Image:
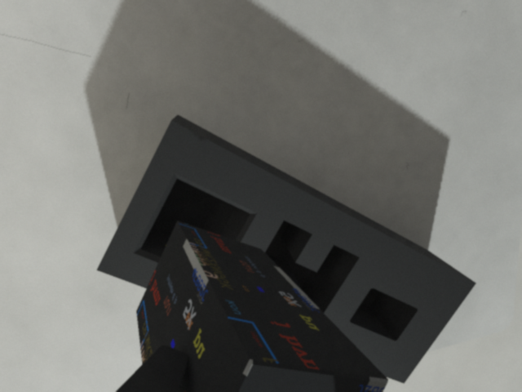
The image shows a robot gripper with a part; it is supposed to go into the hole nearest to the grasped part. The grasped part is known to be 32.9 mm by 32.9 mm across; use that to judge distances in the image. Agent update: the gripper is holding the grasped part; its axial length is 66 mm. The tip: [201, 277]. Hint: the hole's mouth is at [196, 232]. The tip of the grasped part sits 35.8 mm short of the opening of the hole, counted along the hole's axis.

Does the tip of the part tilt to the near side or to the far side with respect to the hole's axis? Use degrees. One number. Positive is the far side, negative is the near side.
+1
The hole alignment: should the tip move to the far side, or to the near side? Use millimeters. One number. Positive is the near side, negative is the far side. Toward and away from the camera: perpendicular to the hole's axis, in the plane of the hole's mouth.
+2
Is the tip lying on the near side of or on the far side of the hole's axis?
far side
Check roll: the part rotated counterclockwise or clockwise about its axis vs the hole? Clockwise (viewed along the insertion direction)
counterclockwise
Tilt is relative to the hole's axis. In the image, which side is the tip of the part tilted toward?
Left
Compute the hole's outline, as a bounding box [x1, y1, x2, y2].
[139, 179, 251, 280]
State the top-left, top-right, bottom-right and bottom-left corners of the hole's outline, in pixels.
[176, 179], [251, 215], [213, 280], [139, 250]
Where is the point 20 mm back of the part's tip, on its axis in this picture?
[217, 309]
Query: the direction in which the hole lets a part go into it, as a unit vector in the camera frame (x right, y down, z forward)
[-0.18, -0.28, 0.94]
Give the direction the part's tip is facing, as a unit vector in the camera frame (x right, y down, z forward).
[-0.40, -0.26, 0.88]
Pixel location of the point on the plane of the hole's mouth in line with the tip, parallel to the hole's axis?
[201, 237]
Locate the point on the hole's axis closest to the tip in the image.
[195, 272]
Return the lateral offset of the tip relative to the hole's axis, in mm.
3
